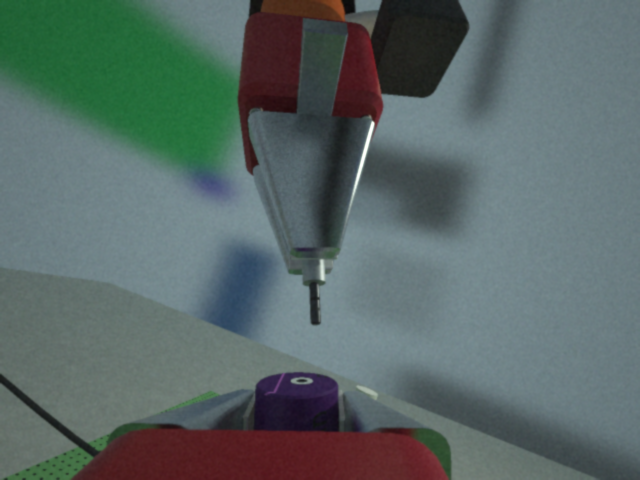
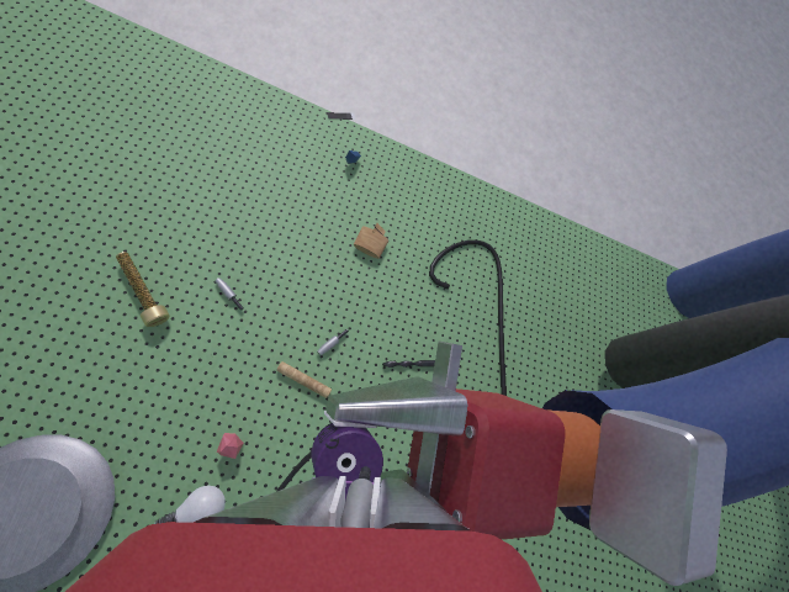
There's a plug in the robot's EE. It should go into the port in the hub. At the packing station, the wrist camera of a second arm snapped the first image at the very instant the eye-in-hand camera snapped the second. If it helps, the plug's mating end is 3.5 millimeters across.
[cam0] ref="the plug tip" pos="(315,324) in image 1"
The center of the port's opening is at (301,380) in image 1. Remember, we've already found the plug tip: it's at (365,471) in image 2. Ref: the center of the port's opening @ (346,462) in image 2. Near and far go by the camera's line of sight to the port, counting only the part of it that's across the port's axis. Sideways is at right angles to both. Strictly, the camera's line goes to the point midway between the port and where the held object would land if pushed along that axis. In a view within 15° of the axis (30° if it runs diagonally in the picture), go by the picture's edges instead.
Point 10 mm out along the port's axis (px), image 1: (302,348)
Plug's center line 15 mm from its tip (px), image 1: (314,280)
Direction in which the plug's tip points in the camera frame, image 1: [0.05, 0.89, -0.45]
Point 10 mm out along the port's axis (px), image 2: (351,474)
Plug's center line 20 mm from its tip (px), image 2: (359,502)
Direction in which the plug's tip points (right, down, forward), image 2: [0.00, 0.02, 1.00]
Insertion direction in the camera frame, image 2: [-0.30, 0.03, 0.95]
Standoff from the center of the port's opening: 18 mm
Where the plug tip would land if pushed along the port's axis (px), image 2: (354,451)
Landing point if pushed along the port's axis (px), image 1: (315,383)

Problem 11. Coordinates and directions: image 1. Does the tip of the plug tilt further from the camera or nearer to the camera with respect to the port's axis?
Nearer

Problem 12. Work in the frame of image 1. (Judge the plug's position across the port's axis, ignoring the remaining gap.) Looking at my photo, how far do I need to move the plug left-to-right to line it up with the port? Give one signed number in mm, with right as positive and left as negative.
-4 mm

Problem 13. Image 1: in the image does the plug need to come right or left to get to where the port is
left

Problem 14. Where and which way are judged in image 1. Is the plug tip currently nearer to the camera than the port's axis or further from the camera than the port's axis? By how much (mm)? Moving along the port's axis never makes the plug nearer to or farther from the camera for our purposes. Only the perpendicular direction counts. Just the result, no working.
3 mm nearer

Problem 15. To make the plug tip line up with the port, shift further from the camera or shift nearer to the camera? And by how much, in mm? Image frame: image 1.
3 mm further

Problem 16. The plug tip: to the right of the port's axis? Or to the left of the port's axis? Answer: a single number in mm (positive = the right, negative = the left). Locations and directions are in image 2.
5

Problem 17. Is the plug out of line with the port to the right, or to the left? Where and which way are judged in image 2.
right
